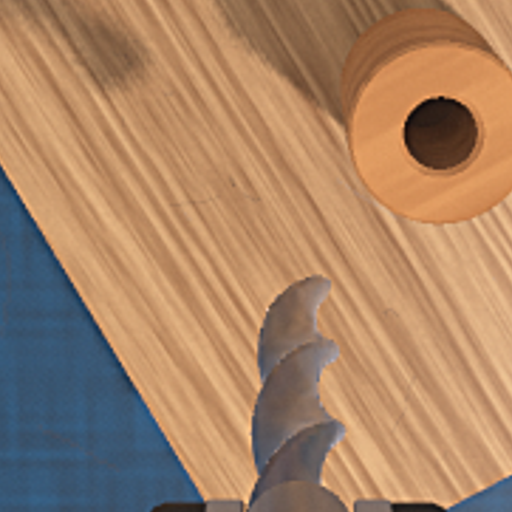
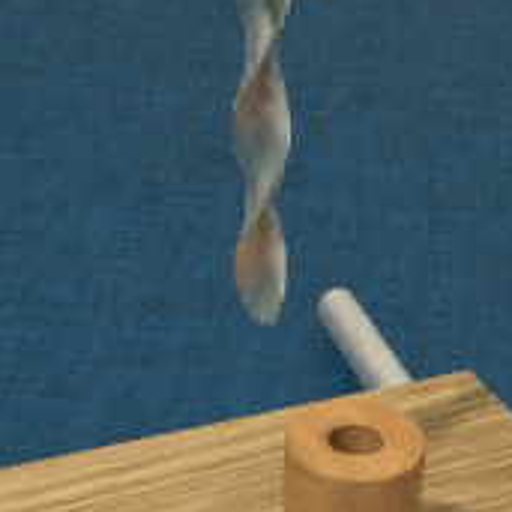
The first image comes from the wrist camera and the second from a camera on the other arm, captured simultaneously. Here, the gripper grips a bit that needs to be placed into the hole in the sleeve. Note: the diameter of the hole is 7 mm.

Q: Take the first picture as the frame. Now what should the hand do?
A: Shift the bit 1.33 cm right and 1.35 cm up in the image. Then push it straight in.
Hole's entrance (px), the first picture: [441, 134]
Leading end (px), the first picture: [298, 300]
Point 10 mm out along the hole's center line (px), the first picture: [451, 157]
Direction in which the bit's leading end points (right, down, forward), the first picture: [0.00, -0.17, 0.98]
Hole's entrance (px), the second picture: [355, 436]
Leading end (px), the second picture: [259, 311]
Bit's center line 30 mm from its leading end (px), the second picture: [261, 64]
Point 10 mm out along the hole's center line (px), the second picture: [360, 364]
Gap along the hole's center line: 0.84 cm
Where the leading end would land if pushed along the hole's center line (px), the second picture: [259, 369]
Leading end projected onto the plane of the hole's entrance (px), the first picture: [298, 273]
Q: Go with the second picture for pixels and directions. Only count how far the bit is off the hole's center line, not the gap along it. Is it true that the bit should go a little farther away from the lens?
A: No
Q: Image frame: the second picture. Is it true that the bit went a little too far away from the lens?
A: Yes
